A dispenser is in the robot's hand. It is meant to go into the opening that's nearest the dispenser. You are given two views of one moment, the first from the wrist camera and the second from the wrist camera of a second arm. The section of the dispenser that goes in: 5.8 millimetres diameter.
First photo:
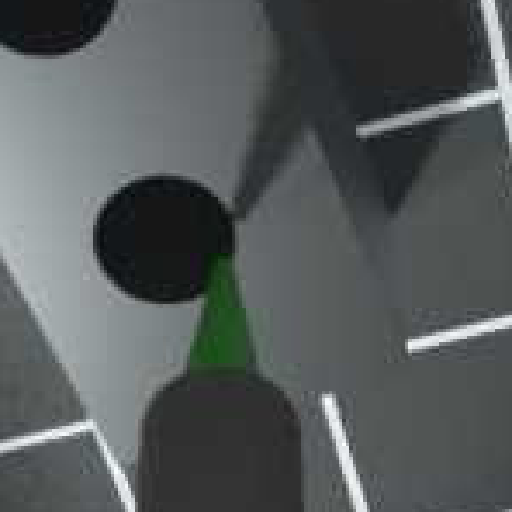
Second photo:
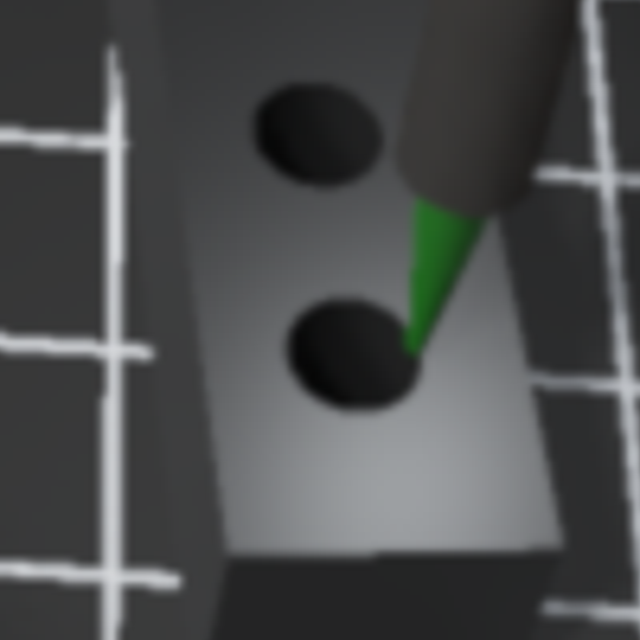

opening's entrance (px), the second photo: [353, 354]
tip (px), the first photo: [224, 266]
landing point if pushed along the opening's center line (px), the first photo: [224, 242]
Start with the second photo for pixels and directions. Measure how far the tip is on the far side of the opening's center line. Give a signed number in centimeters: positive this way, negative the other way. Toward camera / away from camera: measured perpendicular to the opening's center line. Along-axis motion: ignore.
0.0
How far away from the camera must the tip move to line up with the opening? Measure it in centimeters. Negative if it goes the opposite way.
0.0
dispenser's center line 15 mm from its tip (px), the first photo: [221, 388]
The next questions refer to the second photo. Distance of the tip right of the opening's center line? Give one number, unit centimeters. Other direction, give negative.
0.4
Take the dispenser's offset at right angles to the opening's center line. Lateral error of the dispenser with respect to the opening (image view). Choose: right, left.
Right
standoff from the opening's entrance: 0.3 cm
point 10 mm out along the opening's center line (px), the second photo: [374, 270]
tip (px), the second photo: [415, 347]
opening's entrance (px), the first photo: [164, 241]
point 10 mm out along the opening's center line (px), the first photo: [160, 322]
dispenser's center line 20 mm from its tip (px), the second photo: [464, 161]
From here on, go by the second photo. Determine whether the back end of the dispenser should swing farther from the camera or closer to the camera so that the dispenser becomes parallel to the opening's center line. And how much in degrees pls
2° closer
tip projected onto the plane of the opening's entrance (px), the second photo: [408, 373]
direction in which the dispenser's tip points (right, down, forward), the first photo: [0.02, -0.65, 0.76]
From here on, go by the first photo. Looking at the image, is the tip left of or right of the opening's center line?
right
